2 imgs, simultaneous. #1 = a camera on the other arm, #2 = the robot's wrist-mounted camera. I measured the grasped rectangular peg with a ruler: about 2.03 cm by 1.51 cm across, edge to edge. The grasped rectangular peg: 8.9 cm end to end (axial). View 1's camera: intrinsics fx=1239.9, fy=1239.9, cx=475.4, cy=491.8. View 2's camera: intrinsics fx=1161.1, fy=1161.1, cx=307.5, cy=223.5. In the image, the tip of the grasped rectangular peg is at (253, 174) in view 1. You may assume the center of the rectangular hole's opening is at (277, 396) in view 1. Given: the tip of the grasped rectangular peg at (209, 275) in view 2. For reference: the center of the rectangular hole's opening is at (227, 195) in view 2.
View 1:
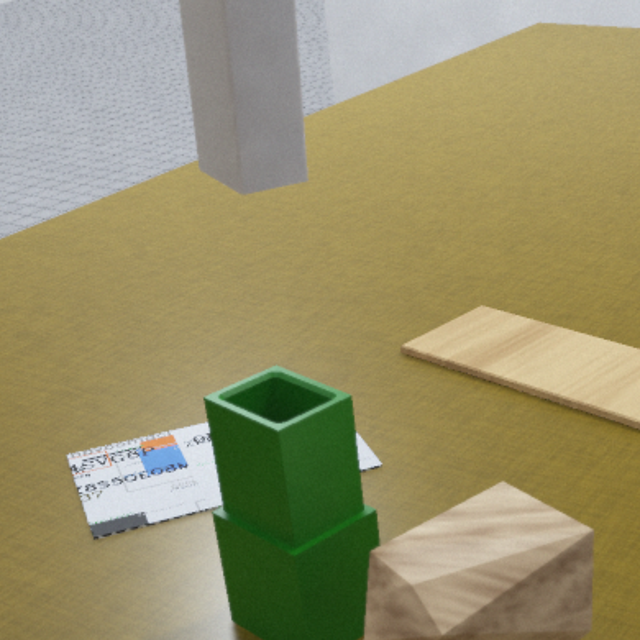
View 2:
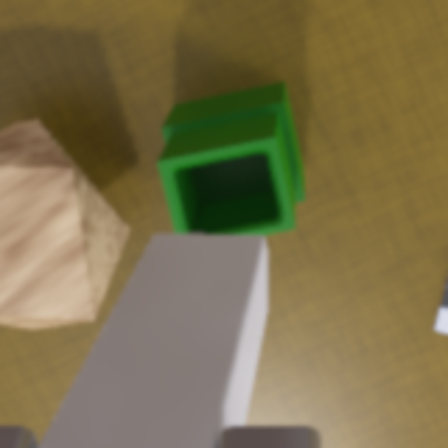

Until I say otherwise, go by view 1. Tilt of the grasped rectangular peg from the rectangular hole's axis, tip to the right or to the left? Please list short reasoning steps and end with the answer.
Tip at (253, 174)
30 mm back along its center line: (238, 19)
If it were straight, that would be at (231, 19)
The difference has a component of 6.8 px to the right
At about 5.3 px/mm, that's 6.8 / 5.3 = 1.3 mm
Its rear end leans asin(1.3 / 30) = 2° that way, so its tip points to the left
Answer: Left
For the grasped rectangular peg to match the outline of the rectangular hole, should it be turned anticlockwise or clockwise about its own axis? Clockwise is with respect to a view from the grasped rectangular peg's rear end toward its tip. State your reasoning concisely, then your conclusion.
Across its tip, its midline runs from (219, 181) to (286, 167)
Matched to the rectangular hole, that would run from (223, 183) to (281, 165)
So it's rolled about 12° clockwise
Answer: Anticlockwise
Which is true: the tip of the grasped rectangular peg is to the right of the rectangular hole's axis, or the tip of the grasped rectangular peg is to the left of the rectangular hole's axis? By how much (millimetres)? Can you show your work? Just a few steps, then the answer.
Tip at (253, 174), rectangular hole at (277, 396)
Gap along the axis ≈ 49.8 mm
Pushed straight in, it lands at (284, 394)
Its miss has a component of 7.1 px to the right
Scale that way ≈ 4.52 px/mm
Offset = 7.1 / 4.52 = 1.6 mm
Answer: Right, 1.6 mm
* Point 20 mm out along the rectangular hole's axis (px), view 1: (265, 312)
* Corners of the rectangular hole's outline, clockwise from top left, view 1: (220, 396), (274, 372), (334, 396), (280, 422)
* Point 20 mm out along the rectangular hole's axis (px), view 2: (221, 220)
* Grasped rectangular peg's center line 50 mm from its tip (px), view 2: (165, 399)
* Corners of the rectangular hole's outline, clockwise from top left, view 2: (171, 171), (266, 151), (281, 220), (188, 239)
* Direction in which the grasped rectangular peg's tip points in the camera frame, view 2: [0.04, -0.30, 0.95]
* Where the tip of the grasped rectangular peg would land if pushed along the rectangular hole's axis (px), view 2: (225, 202)
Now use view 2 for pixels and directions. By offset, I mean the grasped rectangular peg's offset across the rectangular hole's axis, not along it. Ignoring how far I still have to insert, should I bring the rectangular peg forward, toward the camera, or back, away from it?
I should bring it forward.
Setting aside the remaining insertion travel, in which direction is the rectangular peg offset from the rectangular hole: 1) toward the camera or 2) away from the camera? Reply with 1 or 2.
2
